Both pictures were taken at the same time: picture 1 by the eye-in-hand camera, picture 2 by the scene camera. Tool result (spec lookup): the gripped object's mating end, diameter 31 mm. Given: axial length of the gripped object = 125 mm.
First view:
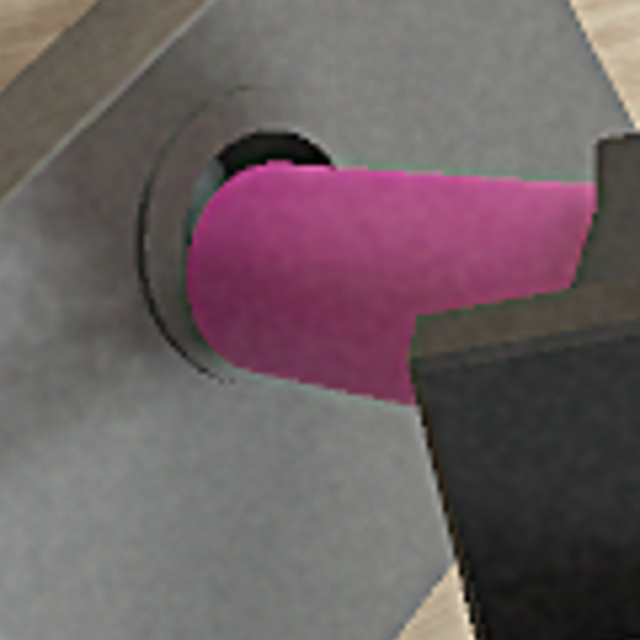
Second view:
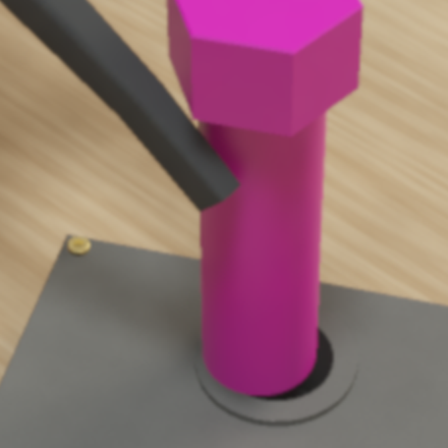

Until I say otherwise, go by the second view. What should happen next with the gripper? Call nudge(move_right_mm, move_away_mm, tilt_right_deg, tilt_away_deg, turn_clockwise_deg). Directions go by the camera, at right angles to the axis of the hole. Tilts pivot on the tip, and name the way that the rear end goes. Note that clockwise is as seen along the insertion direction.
nudge(4.7, 1.1, 0, 0, 0)
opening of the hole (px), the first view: [271, 236]
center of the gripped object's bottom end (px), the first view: [273, 268]
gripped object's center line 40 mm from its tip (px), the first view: [461, 295]
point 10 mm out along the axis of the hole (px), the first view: [313, 241]
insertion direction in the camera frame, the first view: [-0.72, -0.04, 0.69]
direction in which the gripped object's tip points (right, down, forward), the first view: [-0.72, -0.04, 0.69]
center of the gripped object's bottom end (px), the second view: [259, 350]
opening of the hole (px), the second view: [276, 356]
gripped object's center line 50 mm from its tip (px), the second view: [260, 222]
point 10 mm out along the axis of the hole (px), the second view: [276, 332]
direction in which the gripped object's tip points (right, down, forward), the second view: [-0.01, 0.71, 0.70]
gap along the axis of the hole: 3.3 mm
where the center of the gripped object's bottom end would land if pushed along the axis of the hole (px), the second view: [258, 358]
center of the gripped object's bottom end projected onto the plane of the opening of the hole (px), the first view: [260, 267]
